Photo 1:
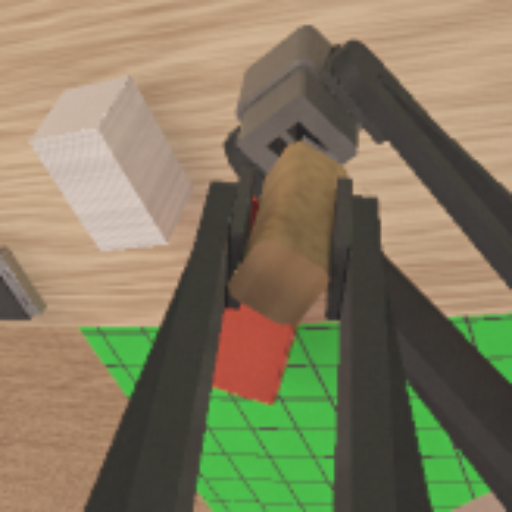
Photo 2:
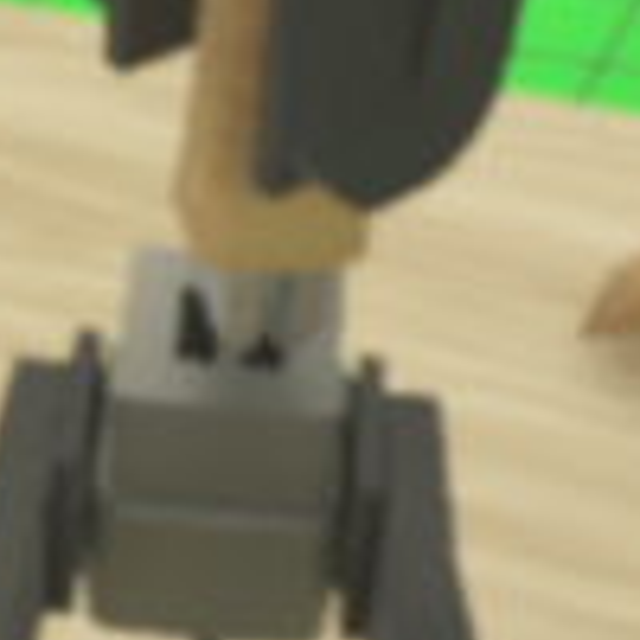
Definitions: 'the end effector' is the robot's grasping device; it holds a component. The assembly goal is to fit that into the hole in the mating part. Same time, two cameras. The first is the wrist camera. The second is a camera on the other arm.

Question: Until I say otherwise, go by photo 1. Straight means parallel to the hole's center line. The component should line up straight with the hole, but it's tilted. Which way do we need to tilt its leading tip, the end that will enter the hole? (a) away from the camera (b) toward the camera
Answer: b
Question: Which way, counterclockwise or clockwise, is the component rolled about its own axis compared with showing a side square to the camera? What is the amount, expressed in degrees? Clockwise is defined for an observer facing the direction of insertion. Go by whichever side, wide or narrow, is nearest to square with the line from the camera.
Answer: clockwise, 18°
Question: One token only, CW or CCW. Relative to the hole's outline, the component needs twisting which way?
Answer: CW
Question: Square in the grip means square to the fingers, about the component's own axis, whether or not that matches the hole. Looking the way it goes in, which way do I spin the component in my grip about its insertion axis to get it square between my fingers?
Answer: Counterclockwise
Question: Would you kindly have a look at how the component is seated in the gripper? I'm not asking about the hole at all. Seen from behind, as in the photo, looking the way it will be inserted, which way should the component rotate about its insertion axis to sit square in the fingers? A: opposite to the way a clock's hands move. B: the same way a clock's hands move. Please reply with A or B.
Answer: A
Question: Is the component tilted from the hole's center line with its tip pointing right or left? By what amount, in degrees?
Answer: right, 5°
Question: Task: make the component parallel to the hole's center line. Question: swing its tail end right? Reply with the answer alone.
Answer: yes
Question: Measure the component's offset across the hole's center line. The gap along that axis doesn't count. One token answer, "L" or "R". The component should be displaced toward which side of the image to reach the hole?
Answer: L
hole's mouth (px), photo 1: (297, 148)
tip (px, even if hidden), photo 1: (311, 157)
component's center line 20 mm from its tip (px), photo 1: (295, 218)
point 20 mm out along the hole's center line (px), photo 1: (290, 220)
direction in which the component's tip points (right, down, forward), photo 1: [0.11, -0.40, 0.91]
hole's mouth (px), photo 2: (232, 326)
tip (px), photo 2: (255, 327)
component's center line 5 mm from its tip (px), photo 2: (263, 264)
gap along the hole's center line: 0.2 cm
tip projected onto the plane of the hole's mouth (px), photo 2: (253, 349)
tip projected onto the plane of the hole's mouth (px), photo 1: (312, 150)
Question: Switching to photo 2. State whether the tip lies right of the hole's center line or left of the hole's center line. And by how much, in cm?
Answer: right, 0.2 cm
